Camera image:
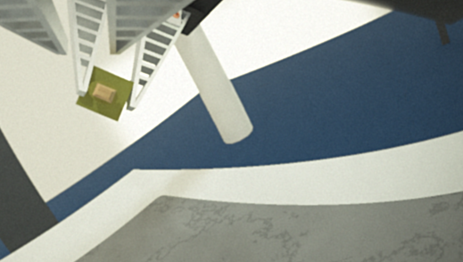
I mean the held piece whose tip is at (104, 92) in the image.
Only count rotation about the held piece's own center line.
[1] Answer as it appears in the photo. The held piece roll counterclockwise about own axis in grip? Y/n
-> no
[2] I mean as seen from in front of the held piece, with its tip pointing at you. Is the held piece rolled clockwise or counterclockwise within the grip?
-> clockwise
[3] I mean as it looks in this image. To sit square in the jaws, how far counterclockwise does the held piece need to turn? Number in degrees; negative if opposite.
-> 4.8
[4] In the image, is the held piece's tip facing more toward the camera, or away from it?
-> toward
